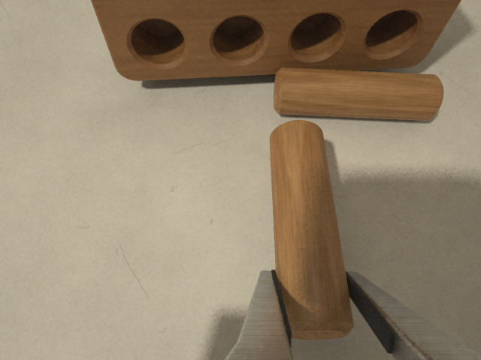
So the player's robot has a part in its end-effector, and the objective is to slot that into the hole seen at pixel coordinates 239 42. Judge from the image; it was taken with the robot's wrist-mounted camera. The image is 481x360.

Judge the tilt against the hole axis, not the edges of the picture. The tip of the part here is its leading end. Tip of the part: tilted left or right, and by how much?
Right by 6°

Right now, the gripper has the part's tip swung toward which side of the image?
Right

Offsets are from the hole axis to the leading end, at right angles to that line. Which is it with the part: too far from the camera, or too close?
Too far from the camera, 14.0 mm.

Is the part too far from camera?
Yes

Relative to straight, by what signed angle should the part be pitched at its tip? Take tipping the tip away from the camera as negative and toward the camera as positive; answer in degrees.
+4°

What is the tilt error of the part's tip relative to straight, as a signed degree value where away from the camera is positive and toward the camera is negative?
+4°

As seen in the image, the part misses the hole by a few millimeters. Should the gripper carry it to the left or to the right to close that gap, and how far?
To the left, 15.3 mm

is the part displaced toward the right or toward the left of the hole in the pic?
toward the right
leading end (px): [295, 134]
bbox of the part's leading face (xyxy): [274, 120, 317, 147]
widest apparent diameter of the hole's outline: 52 px
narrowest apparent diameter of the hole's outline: 44 px
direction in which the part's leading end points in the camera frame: [0.01, -0.84, 0.55]
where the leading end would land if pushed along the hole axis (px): [278, 59]
